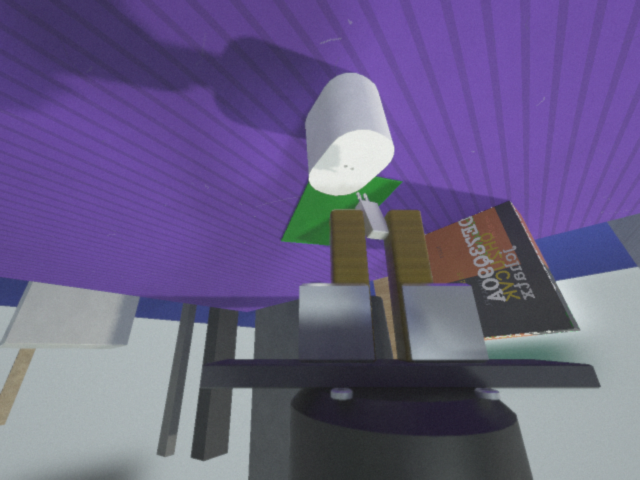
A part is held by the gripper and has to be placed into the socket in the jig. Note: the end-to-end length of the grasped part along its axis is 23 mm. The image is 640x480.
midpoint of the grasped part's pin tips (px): [361, 194]
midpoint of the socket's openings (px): [348, 167]
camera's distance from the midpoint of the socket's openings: 11.2 cm
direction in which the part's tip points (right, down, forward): [-0.18, -0.78, 0.60]
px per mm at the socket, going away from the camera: 1.6
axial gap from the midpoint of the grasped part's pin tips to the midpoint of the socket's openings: 10.2 mm
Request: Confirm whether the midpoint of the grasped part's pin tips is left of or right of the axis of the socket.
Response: right
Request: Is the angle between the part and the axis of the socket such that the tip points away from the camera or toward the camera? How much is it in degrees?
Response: away, 8°
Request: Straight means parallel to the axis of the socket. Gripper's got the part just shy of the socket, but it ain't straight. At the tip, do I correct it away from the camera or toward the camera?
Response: Toward
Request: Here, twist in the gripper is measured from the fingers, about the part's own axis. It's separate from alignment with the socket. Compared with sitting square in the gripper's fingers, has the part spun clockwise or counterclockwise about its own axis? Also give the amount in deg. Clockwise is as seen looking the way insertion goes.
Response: Can't tell exactly from this view: probably between 48° clockwise and 17° clockwise. I'd look again from closer, or from another side.
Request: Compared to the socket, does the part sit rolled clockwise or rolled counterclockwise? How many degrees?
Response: Unclear from this view: probably between 13° clockwise and 17° counterclockwise. A closer look or another angle would help.
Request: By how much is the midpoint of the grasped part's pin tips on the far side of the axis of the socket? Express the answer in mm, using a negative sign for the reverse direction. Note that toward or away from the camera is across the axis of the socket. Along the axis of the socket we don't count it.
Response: 6.3
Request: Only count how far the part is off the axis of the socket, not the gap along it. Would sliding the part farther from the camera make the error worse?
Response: Yes
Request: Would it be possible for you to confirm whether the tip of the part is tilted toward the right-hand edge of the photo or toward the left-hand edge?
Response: It is tilted toward the left-hand edge.
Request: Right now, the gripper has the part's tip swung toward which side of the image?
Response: Left
